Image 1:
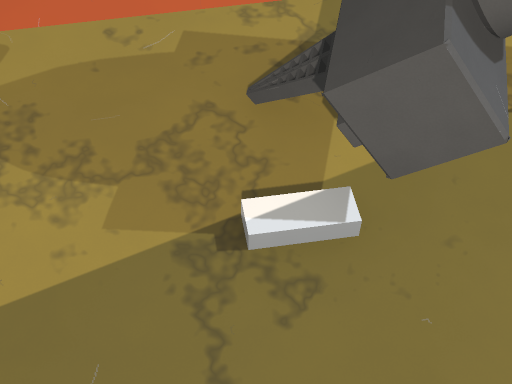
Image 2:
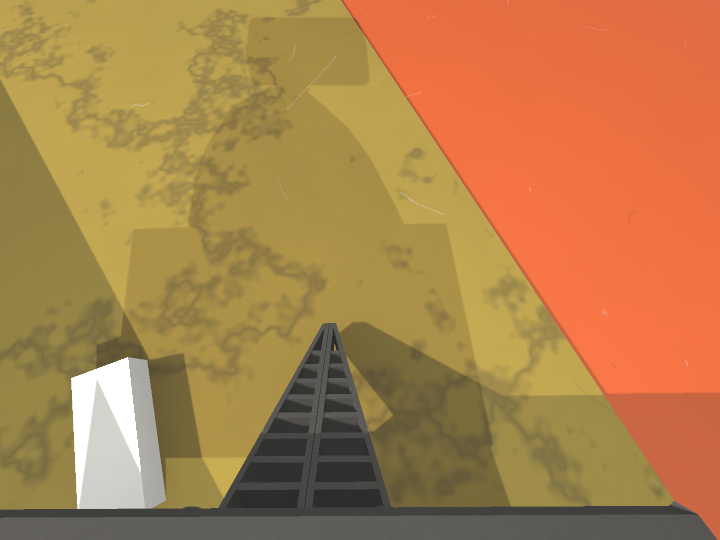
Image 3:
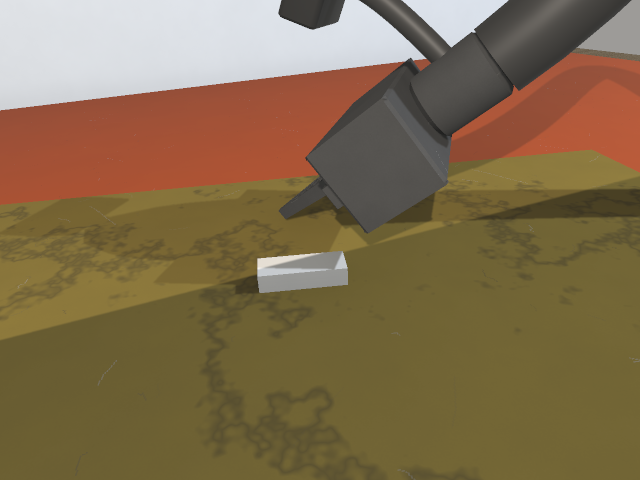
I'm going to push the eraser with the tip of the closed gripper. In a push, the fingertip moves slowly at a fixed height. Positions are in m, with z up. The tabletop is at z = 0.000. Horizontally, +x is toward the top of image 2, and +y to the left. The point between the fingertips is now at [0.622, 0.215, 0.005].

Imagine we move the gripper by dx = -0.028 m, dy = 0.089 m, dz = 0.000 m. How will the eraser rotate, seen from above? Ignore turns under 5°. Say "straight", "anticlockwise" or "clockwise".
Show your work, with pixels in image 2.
The push goes from [330, 330] to [94, 405].
In image 2, it goes mostly left.
The center of mass is at [117, 438].
The push's line passes above the center of mass.
Pushing left, above the center of mass, turns it counterclockwise.
Answer: anticlockwise

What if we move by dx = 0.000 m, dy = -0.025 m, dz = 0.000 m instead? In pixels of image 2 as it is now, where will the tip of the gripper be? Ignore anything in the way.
[391, 330]
